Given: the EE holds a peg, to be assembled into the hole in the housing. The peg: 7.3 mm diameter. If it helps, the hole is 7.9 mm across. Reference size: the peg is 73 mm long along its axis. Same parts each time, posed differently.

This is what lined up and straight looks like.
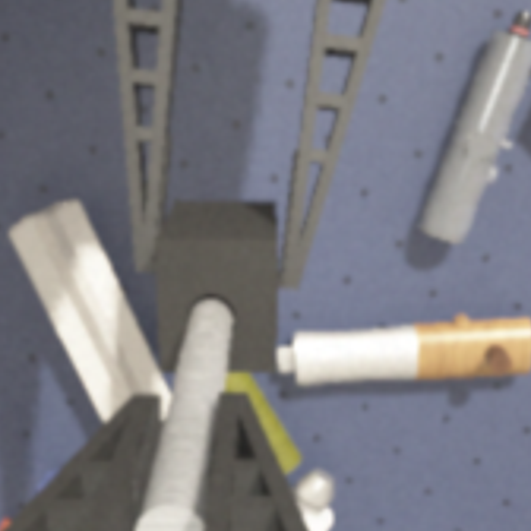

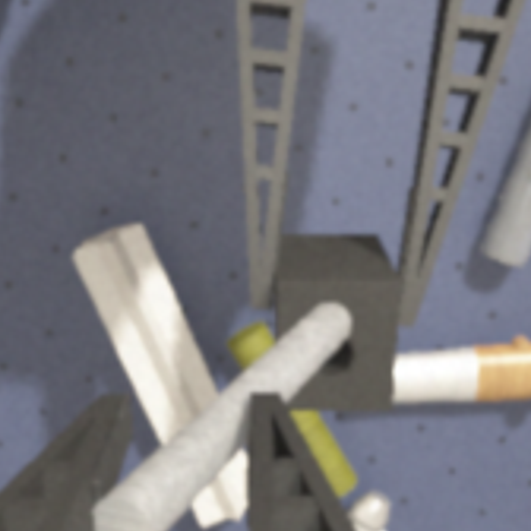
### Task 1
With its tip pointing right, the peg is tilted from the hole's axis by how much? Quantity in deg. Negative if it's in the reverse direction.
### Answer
21

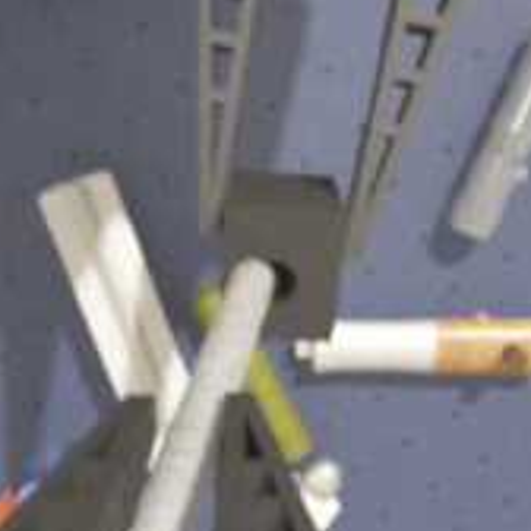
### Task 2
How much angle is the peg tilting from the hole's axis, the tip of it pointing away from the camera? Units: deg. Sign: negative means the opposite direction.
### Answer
-10
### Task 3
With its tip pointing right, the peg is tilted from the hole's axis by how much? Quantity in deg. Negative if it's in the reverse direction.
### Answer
8

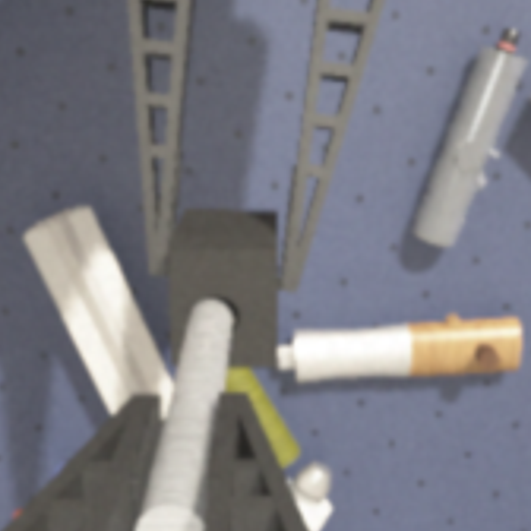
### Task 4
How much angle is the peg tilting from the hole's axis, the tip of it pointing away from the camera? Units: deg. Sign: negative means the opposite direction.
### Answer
0
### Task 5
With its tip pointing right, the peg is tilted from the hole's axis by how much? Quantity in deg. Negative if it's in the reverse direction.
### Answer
0

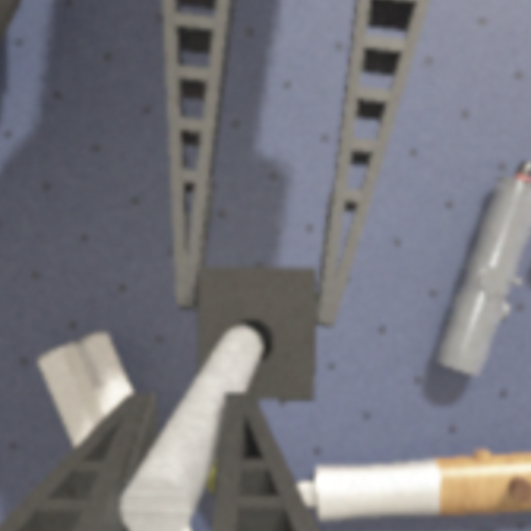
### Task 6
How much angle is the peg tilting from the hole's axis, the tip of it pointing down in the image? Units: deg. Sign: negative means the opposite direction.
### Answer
-8
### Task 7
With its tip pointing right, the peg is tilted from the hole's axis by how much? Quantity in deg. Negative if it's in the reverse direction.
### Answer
5

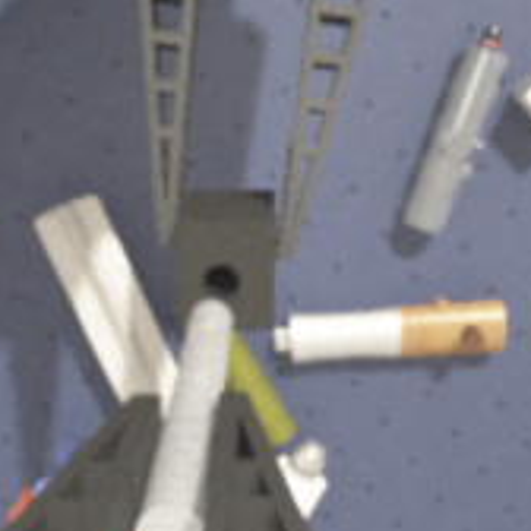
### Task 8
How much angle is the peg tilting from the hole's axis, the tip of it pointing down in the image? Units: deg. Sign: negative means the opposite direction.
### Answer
0
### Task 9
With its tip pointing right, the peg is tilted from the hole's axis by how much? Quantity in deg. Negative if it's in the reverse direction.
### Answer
0

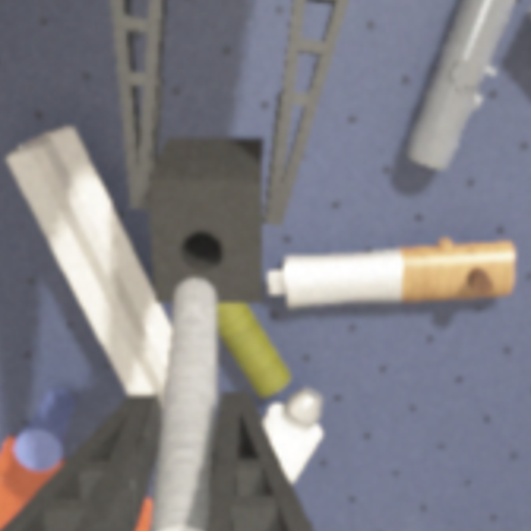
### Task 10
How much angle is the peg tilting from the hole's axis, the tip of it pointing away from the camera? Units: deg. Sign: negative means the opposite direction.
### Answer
1
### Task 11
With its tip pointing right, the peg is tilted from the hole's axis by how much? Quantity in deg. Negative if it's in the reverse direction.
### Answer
-3

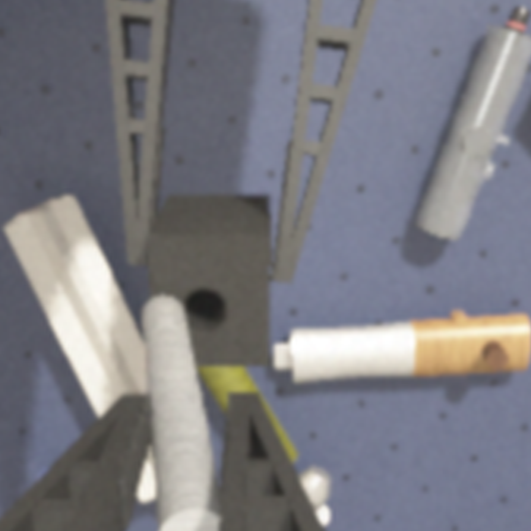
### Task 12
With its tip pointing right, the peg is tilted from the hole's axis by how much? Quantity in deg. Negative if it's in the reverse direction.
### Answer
-8
